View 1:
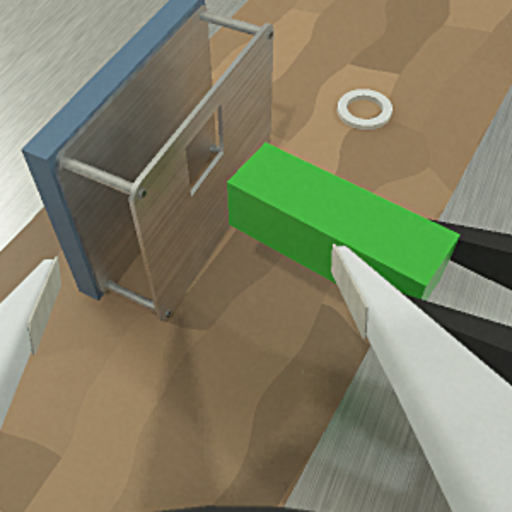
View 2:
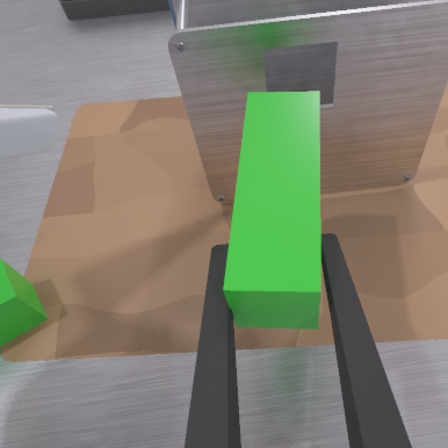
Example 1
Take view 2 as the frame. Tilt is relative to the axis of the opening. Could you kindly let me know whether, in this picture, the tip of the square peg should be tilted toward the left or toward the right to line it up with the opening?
The tip should be tilted toward the left.

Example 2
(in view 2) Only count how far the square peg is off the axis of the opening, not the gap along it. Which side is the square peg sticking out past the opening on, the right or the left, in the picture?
left

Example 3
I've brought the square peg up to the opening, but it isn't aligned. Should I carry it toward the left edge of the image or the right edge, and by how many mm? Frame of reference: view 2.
The right edge, 10 mm

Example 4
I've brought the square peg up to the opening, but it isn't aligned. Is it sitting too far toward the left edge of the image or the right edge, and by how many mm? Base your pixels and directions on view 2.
The left edge, 10 mm
